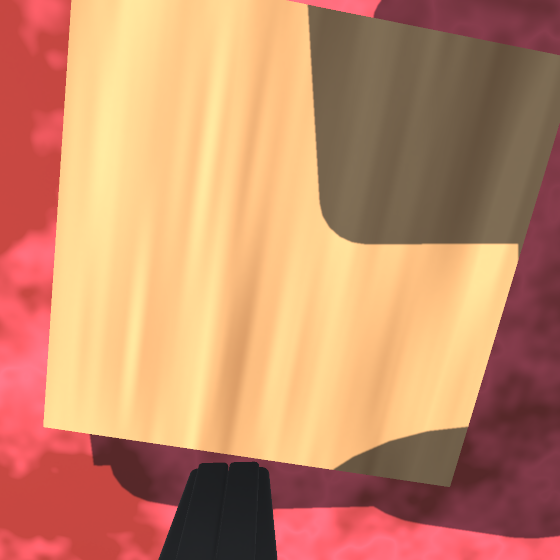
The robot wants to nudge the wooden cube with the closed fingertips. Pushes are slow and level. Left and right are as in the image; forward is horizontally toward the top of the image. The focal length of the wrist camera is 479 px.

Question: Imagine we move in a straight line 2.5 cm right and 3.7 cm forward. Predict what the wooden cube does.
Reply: It slides, and turns counterclockwise by about 25° (seen from above).

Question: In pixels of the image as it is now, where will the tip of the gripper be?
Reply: (363, 342)

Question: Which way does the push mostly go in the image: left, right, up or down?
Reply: up

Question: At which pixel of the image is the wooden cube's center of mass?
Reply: (283, 227)

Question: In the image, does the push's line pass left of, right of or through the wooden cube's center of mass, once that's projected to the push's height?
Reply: Right of it

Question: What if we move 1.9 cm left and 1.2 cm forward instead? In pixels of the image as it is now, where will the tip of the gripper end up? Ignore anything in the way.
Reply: (130, 464)

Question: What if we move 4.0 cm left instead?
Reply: (30, 519)

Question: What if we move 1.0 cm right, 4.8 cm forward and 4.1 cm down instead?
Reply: (280, 246)

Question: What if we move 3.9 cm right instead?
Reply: (427, 516)
